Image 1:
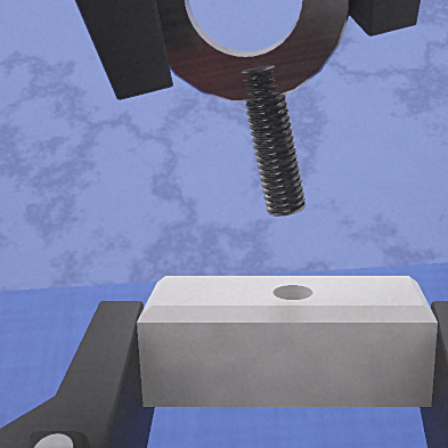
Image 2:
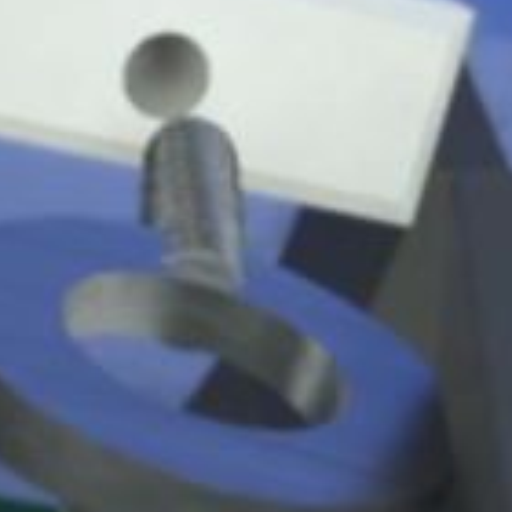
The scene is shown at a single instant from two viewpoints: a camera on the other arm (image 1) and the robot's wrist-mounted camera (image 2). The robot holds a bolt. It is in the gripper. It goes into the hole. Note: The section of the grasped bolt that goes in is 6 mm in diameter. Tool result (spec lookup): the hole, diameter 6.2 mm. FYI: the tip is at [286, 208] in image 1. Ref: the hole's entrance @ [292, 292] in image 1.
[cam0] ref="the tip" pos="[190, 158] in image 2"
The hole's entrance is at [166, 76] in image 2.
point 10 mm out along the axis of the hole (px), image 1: [293, 230]
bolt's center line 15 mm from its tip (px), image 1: [266, 108]
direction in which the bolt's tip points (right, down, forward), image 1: [0.18, 0.88, 0.45]
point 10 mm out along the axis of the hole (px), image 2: [199, 112]
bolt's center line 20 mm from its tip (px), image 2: [192, 295]
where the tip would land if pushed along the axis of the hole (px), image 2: [144, 104]
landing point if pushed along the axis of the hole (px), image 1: [286, 297]

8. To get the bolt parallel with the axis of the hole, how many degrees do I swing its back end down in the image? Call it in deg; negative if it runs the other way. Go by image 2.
-5.4

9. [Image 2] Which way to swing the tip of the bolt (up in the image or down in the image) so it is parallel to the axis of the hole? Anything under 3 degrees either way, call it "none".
down

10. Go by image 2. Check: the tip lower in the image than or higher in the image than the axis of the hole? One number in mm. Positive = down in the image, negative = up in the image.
1.9

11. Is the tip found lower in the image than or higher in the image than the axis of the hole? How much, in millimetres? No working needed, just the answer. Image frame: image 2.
1.9 mm lower

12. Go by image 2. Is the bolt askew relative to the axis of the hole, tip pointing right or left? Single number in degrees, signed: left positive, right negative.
-12.3

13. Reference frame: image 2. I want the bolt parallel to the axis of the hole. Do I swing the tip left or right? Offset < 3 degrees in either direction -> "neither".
left
